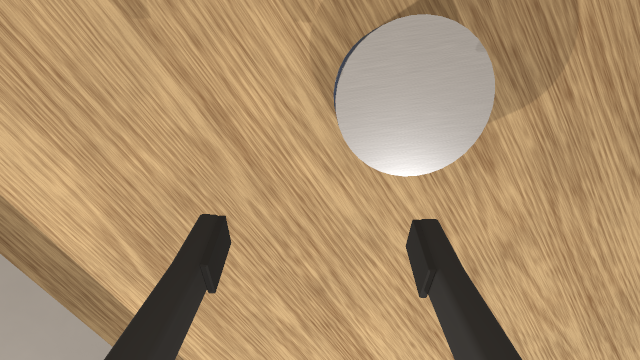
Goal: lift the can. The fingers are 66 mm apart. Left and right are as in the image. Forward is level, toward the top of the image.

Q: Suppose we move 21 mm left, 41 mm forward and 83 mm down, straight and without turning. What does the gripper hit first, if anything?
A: The can

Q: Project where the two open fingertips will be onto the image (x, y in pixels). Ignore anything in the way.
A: [224, 90] and [341, 92]
